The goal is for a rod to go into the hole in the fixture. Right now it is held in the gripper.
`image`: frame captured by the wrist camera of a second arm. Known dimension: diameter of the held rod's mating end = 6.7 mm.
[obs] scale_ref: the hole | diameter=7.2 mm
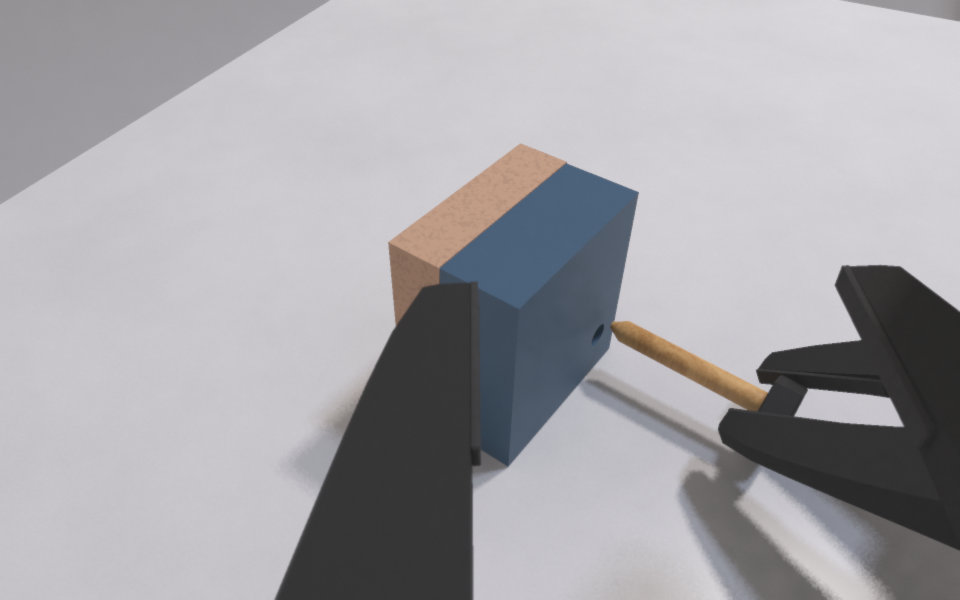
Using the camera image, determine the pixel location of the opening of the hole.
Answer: (597, 334)
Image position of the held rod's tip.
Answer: (611, 324)
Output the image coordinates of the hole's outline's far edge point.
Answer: (600, 336)
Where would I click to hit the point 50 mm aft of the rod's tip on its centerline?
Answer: (776, 410)
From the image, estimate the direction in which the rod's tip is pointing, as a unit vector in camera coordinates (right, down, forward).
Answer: [-0.79, -0.44, 0.42]
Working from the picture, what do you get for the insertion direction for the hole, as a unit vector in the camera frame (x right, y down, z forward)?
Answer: [-0.80, -0.42, 0.43]
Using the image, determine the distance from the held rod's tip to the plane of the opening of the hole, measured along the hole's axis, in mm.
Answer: 2.3 mm
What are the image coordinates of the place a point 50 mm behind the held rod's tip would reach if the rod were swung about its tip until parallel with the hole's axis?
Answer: (778, 406)
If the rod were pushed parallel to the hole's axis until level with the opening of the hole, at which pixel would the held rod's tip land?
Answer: (604, 321)
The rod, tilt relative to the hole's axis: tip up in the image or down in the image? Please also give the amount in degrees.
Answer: up, 1°
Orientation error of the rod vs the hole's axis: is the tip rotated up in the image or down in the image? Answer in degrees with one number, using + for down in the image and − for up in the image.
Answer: -1
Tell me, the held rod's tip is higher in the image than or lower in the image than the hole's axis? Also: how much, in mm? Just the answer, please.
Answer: higher, 4.5 mm
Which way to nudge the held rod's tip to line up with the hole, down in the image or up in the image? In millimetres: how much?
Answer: down, 4.5 mm
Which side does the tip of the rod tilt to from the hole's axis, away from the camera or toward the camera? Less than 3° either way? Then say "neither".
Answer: neither
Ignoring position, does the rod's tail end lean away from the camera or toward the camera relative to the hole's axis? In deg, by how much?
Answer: 0°
